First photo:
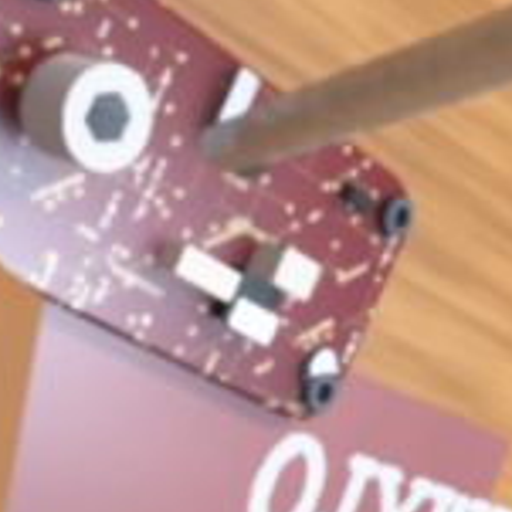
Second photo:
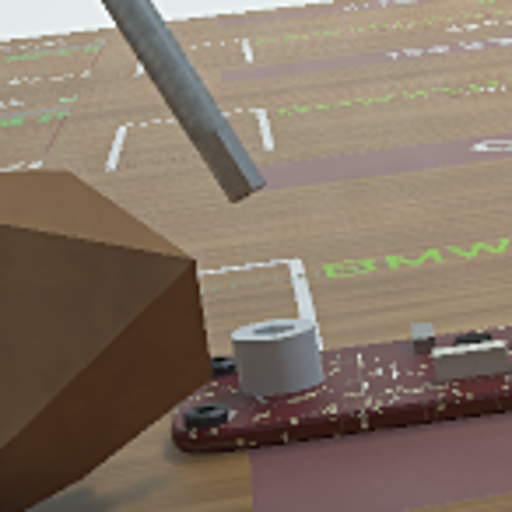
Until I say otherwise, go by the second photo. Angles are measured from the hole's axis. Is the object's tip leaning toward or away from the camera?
It's leaning toward the camera.
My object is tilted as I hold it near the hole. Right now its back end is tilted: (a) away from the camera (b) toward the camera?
a
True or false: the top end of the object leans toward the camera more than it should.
False
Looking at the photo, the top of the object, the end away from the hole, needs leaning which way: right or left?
right
